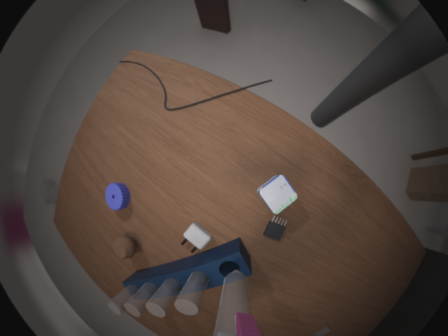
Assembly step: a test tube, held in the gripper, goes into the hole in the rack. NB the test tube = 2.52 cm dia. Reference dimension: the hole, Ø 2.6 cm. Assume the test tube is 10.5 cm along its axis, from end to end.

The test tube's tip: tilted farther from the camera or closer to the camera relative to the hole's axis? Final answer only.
farther
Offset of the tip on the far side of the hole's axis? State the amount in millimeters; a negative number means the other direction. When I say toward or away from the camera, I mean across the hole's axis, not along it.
-5.0
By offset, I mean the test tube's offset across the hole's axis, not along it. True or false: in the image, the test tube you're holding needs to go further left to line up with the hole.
True
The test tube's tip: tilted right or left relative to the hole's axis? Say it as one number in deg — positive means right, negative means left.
-1
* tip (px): [236, 271]
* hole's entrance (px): [229, 269]
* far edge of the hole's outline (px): [228, 277]
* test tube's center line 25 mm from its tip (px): [236, 283]
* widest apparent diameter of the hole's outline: 21 px
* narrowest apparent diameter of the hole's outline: 17 px
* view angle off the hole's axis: 32 degrees
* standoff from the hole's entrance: 11.8 mm
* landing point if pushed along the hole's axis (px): [236, 266]
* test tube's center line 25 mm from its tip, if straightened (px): [235, 284]
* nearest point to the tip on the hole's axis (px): [228, 274]
